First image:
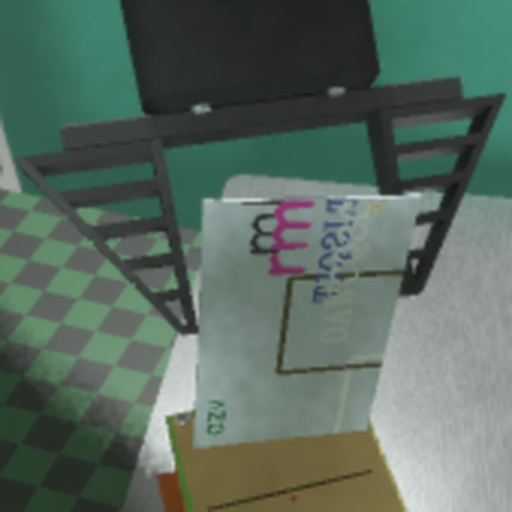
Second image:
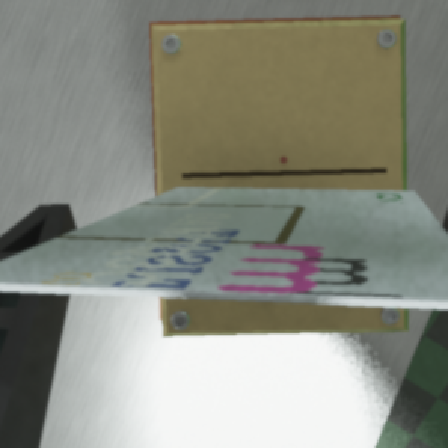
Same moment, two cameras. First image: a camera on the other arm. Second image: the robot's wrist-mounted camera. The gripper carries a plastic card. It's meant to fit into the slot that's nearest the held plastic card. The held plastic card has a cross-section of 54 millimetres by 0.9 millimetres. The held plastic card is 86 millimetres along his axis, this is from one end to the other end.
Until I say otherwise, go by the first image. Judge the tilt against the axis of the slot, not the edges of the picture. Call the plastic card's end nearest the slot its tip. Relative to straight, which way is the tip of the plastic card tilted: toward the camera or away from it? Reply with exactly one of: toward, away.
toward

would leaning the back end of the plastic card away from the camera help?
no

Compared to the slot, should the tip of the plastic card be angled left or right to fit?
Right.

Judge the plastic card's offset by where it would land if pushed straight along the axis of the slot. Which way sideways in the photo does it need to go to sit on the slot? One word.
right

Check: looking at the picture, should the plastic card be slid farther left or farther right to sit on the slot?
Farther right

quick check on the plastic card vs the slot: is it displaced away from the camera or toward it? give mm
away from the camera, 2 mm

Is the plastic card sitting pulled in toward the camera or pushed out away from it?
Pushed out away from the camera, 2 mm.
